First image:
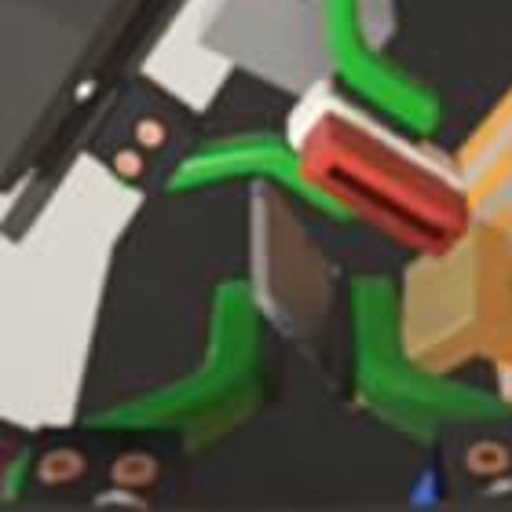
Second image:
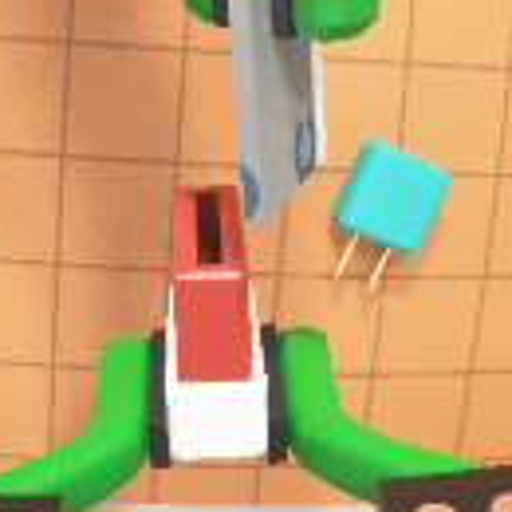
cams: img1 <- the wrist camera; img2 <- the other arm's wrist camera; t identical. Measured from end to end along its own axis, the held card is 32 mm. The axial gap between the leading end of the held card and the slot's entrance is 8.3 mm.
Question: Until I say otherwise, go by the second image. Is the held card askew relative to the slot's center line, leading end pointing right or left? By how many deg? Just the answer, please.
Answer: 2° right
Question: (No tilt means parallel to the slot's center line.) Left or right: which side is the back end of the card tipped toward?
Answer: Left
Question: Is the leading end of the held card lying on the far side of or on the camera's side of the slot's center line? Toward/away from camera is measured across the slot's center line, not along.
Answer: Camera's side
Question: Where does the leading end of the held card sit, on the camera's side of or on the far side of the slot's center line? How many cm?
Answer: 1.16 cm to the camera's side
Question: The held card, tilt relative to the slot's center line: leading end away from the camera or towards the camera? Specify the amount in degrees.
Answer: 1° towards
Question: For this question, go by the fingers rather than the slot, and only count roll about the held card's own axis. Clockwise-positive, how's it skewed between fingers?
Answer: -31°
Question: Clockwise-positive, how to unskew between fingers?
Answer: +31°
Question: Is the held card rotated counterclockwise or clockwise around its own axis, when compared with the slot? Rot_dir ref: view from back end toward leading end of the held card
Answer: Clockwise
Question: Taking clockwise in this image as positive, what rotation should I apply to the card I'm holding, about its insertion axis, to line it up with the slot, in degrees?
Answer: -22°
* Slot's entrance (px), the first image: [387, 204]
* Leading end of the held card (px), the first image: [299, 233]
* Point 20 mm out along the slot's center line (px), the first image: [399, 269]
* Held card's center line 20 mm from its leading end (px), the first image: [306, 304]
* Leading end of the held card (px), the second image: [289, 190]
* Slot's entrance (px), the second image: [208, 225]
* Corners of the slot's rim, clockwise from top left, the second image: [195, 192], [217, 191], [223, 264], [196, 265]
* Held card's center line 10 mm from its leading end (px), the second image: [283, 102]
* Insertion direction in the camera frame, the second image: [0.05, 0.99, 0.15]
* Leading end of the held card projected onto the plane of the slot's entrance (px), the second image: [290, 259]
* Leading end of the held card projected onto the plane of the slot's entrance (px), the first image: [298, 208]
